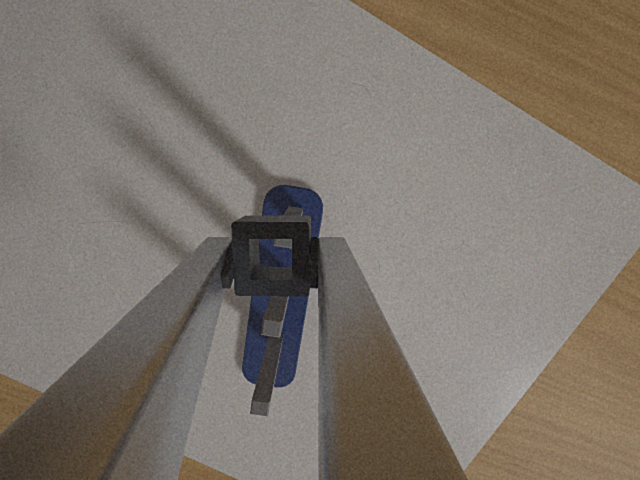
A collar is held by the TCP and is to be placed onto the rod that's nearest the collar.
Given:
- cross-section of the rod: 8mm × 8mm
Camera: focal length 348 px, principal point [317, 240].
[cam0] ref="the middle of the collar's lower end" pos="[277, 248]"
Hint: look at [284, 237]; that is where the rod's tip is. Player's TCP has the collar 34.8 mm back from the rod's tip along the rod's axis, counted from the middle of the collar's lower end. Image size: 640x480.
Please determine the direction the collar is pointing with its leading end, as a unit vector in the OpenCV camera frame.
[0.02, -0.20, 0.98]
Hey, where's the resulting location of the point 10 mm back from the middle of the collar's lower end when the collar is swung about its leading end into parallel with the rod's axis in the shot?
[273, 258]
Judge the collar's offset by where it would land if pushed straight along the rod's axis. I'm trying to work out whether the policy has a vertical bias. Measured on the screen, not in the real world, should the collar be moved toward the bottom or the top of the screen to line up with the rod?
Bottom
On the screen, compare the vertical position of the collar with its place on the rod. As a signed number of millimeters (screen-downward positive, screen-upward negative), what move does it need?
+4.5 mm
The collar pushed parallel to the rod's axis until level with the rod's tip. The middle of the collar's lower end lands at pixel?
[287, 226]
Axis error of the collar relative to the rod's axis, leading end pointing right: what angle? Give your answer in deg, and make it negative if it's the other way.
1
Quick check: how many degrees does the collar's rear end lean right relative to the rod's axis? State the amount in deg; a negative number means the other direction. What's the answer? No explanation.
-1
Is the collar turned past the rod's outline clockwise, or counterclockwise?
counterclockwise
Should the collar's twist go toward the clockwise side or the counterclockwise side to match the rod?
clockwise
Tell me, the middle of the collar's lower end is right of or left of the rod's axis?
Right
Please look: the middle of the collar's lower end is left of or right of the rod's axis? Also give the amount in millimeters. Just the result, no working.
1.2 mm right
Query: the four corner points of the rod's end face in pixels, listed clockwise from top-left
[277, 228], [294, 230], [292, 247], [275, 244]
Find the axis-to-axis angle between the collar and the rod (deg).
2
